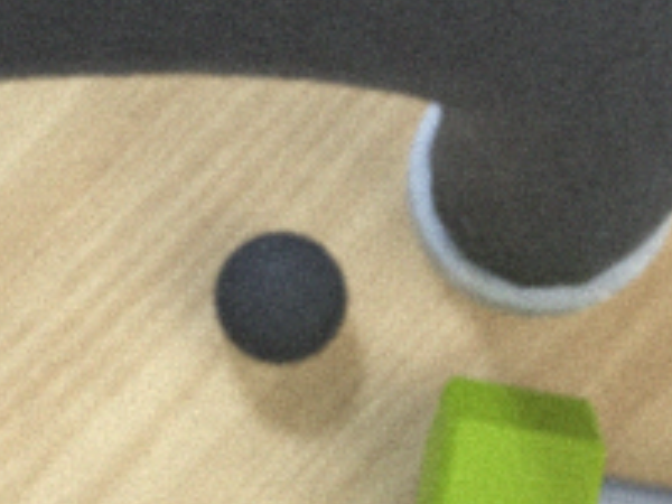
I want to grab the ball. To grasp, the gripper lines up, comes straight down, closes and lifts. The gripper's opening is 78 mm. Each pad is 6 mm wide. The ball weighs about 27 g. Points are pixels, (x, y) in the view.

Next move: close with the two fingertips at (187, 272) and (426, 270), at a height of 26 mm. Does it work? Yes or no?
Yes
